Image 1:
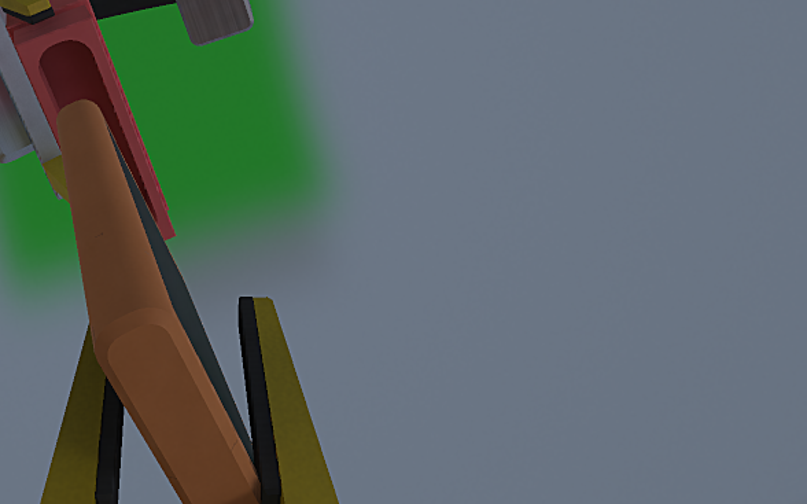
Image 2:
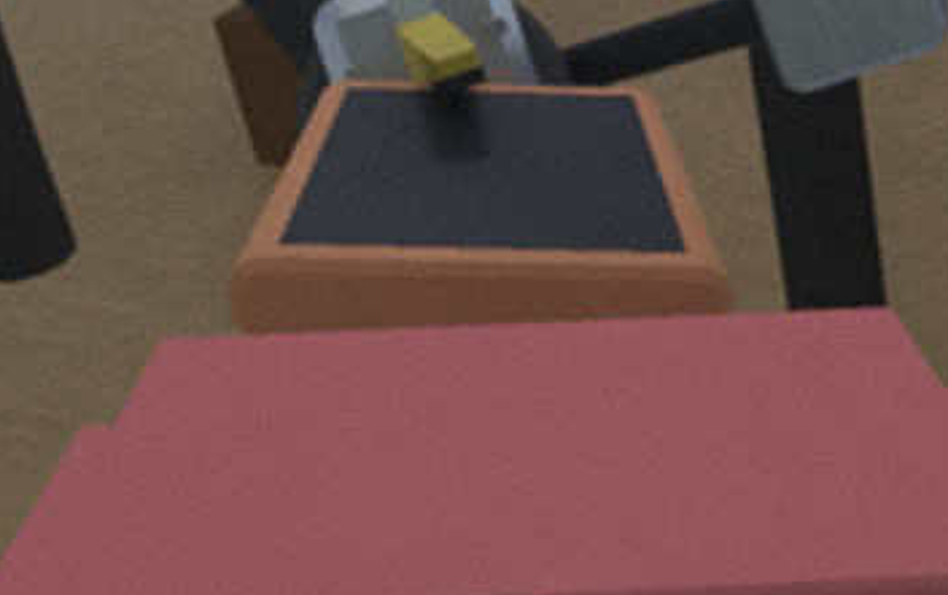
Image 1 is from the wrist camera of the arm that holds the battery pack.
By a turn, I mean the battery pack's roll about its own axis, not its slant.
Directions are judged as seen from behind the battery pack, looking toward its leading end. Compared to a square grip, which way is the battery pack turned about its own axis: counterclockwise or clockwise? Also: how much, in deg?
Counterclockwise, 20.9°

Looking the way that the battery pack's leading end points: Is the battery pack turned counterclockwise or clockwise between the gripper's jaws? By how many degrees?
Counterclockwise, 20.9°

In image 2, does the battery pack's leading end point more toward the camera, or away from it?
Toward

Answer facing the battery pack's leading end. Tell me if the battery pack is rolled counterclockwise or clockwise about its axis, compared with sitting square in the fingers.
Clockwise

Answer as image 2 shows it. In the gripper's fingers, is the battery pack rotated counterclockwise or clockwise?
Clockwise
